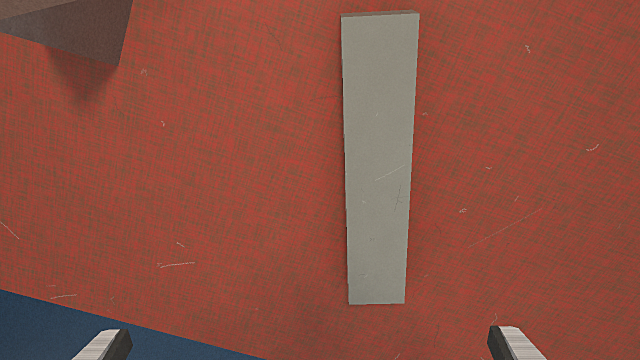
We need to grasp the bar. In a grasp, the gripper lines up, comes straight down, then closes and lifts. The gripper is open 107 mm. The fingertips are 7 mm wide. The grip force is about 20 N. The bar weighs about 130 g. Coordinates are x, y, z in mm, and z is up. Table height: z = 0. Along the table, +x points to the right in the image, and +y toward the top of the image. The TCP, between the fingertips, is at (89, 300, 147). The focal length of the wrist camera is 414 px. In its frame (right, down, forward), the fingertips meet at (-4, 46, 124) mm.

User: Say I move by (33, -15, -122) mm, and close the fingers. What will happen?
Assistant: The fingers miss it, and close on air.

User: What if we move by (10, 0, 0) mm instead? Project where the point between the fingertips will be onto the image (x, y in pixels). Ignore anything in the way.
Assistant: (338, 336)

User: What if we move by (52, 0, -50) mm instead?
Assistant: (441, 241)

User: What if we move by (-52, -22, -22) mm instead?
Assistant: (171, 328)

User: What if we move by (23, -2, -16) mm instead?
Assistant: (379, 303)
